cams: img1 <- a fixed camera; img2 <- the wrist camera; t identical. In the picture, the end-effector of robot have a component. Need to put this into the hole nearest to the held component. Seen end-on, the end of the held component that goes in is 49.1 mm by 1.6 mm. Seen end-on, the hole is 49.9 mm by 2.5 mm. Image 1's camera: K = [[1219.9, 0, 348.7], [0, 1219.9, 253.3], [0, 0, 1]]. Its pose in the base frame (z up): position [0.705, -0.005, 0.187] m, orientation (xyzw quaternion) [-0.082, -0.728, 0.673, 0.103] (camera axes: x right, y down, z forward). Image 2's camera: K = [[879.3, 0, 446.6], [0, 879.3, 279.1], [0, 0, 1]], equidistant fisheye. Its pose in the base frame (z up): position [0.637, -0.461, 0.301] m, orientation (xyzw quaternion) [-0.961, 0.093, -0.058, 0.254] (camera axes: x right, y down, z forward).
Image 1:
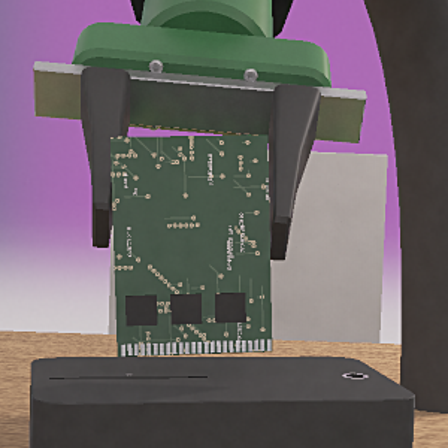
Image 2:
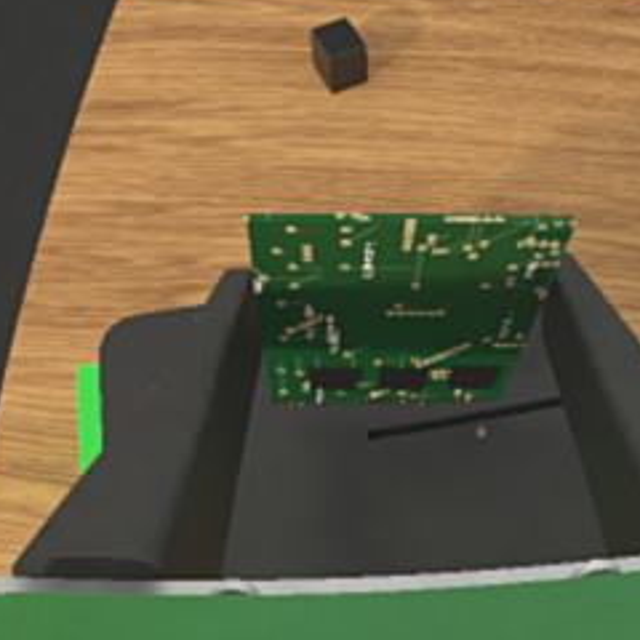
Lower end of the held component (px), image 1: (195, 354)
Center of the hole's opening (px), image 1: (130, 377)
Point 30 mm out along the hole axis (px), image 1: (132, 284)
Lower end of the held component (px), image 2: (386, 401)
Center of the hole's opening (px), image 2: (477, 416)
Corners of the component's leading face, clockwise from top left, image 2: (274, 398), (495, 395), (496, 402), (274, 405)
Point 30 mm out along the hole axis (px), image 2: (492, 360)
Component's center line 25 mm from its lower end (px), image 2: (393, 350)
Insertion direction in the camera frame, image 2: [-0.06, 0.50, 0.86]
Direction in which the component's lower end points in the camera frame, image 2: [-0.12, 0.51, 0.85]
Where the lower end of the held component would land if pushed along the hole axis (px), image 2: (385, 415)
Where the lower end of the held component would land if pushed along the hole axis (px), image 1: (194, 379)

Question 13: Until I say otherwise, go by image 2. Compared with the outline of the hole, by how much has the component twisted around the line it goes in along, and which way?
Clockwise, 8°.

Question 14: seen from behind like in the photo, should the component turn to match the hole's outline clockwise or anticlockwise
anticlockwise

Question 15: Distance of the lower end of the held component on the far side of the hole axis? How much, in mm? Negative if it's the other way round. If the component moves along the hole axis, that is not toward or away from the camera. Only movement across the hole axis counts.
-2.6

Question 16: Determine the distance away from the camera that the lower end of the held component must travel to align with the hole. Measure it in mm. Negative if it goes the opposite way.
2.6

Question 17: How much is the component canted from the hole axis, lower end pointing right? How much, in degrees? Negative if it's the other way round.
-3

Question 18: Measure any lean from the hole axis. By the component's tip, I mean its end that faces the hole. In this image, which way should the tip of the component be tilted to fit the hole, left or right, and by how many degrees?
Right, 3 degrees

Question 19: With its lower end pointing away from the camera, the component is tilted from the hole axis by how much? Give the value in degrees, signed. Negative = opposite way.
-1
